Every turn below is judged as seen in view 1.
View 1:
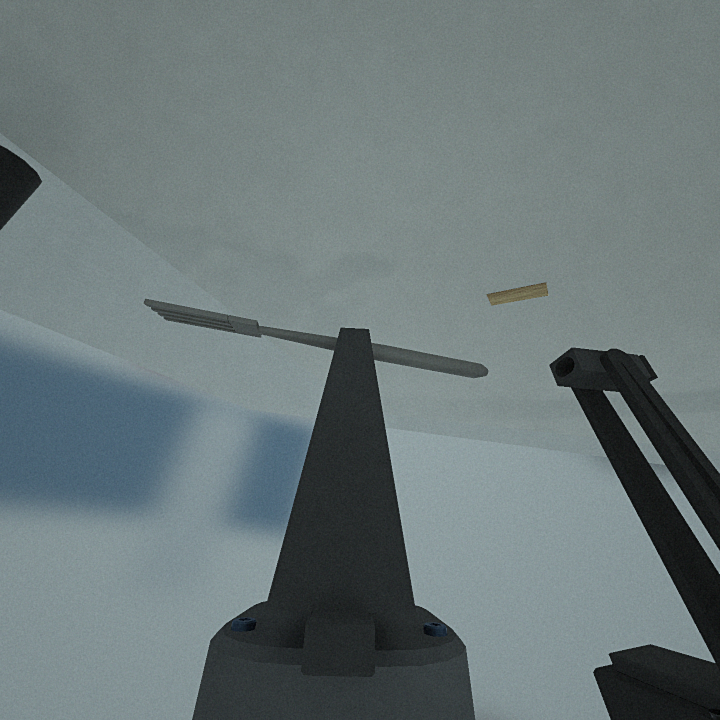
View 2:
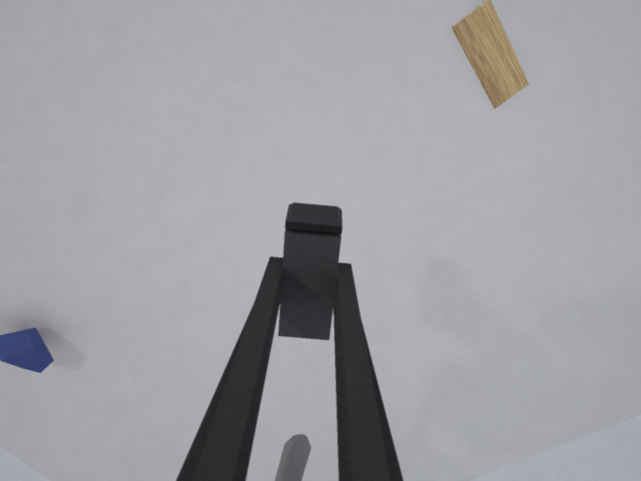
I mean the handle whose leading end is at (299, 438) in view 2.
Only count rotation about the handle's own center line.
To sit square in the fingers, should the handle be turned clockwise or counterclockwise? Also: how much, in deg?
counterclockwise, 22 degrees

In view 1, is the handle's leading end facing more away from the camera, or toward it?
away

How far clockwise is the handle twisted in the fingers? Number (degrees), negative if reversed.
22
